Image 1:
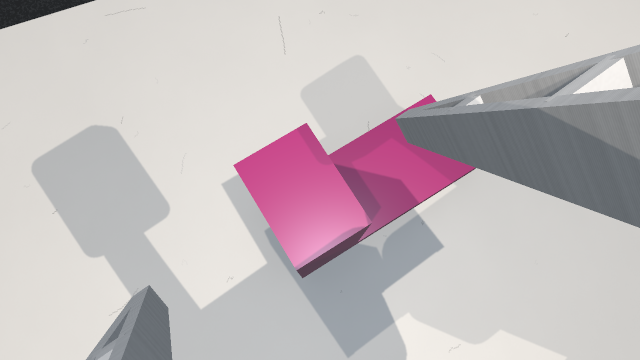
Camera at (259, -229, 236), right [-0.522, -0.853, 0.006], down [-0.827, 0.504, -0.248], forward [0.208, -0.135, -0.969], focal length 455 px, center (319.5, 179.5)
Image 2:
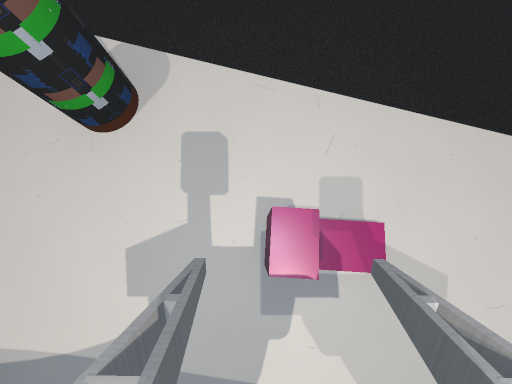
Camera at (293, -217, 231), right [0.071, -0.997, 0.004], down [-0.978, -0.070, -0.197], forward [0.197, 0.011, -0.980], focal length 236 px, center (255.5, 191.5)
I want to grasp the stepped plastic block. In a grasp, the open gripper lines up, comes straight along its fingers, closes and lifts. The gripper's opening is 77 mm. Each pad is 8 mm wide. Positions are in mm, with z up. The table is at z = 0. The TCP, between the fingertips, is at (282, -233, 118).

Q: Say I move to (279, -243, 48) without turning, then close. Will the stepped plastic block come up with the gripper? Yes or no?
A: Yes

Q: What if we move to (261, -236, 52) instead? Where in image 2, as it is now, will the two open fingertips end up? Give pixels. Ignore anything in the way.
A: (224, 285) and (331, 286)

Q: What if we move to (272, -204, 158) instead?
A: (72, 311) and (340, 313)

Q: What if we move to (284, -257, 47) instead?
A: (256, 256) and (357, 256)

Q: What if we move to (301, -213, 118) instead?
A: (167, 220) and (327, 221)
